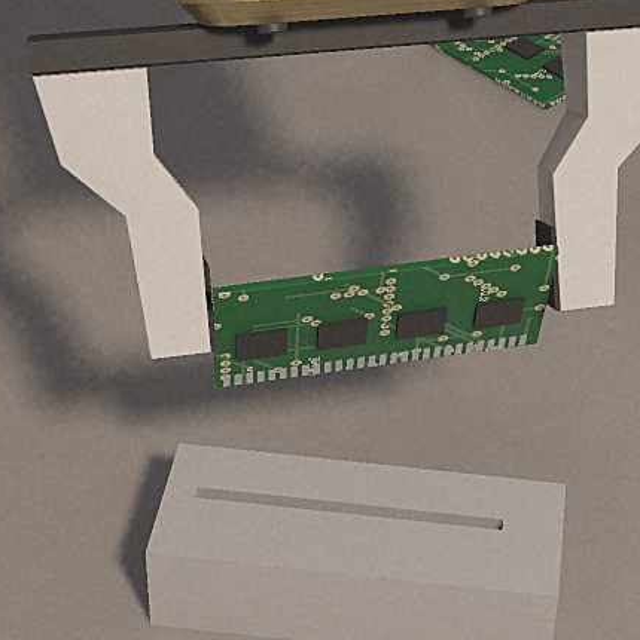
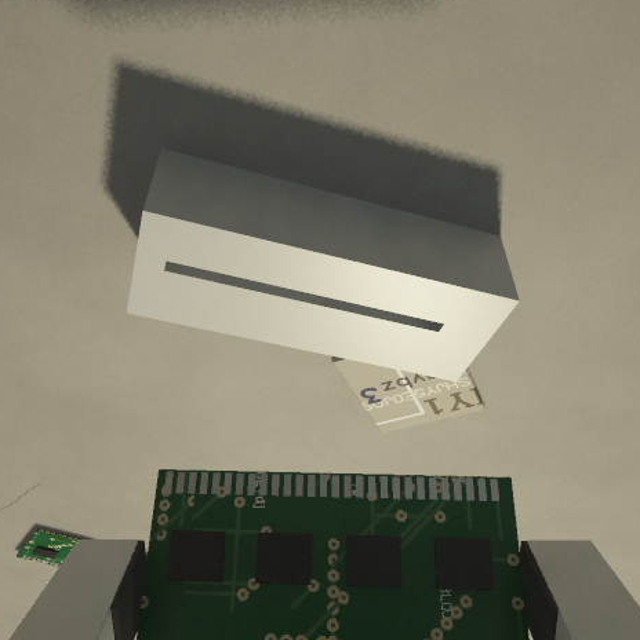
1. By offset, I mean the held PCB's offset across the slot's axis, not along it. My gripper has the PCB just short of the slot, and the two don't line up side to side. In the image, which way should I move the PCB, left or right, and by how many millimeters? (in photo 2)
Left, 4 mm
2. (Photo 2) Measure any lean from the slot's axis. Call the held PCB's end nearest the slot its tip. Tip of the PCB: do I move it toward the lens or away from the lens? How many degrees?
Away from the lens, 16°
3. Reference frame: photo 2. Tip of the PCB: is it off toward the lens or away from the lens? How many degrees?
Toward the lens, 16°
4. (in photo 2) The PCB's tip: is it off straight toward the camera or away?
Toward, by 16°.
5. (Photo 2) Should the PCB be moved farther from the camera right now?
No
